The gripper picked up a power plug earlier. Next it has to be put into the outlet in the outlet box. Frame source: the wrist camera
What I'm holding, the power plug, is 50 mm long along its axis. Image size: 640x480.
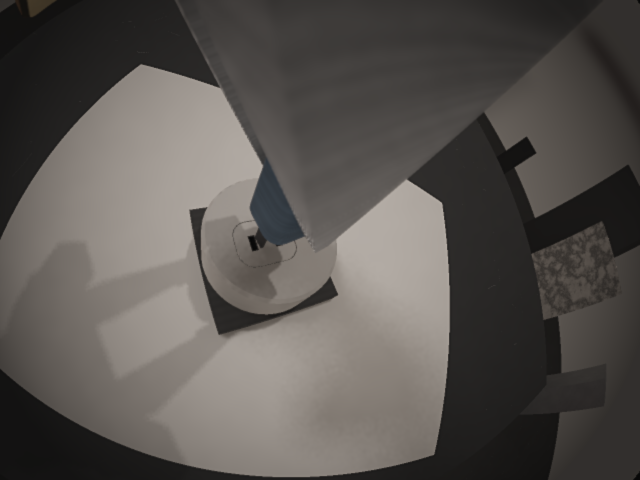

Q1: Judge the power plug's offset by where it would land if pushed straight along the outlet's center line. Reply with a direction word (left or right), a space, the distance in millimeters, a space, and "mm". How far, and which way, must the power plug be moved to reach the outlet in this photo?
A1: left 1.6 mm
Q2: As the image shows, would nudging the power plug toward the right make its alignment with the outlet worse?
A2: Yes
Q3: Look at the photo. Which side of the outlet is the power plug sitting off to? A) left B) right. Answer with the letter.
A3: B
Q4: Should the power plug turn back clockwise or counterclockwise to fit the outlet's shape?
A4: clockwise
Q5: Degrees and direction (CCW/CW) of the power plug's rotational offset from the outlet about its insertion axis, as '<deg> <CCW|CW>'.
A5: 10 CCW
